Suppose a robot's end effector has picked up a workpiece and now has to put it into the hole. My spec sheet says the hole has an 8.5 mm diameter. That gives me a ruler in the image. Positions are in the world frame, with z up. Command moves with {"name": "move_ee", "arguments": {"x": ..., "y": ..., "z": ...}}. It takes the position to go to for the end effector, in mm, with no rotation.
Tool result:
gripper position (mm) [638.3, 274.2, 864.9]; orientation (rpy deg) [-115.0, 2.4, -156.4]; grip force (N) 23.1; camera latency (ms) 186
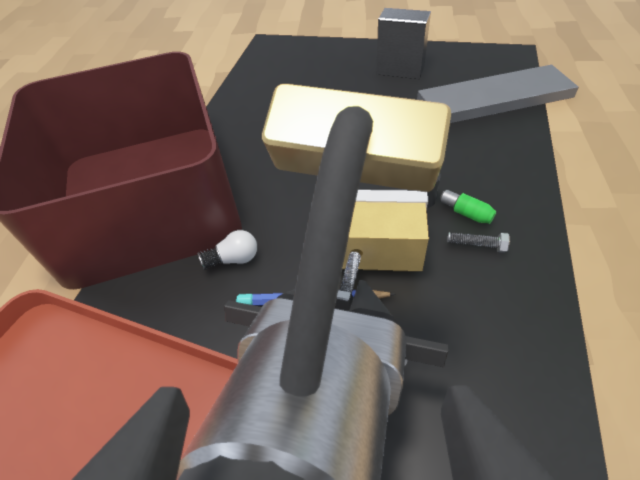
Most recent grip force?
23.1 N
